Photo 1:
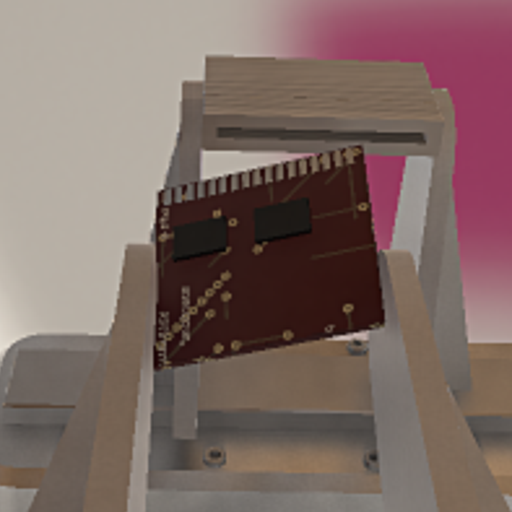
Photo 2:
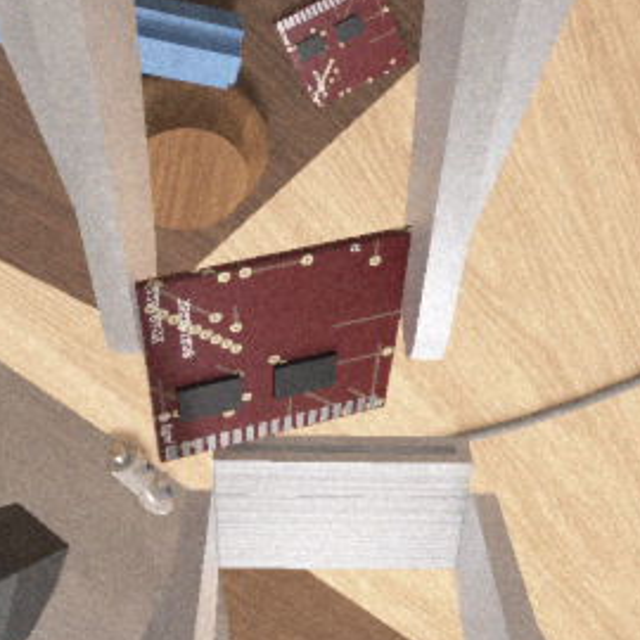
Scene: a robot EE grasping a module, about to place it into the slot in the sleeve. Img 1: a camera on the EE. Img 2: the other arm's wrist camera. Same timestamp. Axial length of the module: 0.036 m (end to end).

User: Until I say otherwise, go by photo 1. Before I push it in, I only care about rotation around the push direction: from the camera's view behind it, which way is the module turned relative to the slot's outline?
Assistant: Counterclockwise
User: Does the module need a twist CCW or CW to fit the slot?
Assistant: It needs a 20° twist CW.
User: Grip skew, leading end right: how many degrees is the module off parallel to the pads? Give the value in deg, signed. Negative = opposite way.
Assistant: -1
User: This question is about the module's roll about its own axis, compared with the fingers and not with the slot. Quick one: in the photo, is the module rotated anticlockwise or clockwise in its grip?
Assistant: It's rotated anticlockwise in its grip.
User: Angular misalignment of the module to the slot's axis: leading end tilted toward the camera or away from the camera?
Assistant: toward
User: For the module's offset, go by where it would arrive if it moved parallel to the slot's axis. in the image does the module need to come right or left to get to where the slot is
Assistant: right
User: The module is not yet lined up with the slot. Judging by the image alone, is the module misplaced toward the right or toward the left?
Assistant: Toward the left
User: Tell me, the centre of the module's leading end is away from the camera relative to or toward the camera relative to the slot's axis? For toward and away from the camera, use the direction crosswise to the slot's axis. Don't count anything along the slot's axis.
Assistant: away
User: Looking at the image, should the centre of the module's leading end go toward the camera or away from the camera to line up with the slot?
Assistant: toward
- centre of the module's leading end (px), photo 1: (258, 170)
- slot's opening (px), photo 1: (322, 135)
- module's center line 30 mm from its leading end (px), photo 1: (265, 313)
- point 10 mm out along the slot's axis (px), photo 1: (326, 164)
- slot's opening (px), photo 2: (342, 448)
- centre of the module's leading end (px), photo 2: (274, 430)
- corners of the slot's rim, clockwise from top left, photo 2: (229, 443), (454, 446), (456, 454), (228, 451)
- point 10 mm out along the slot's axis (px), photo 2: (345, 397)
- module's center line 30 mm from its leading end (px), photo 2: (278, 291)
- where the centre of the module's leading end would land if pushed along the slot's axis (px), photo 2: (274, 462)
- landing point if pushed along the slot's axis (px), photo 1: (257, 152)
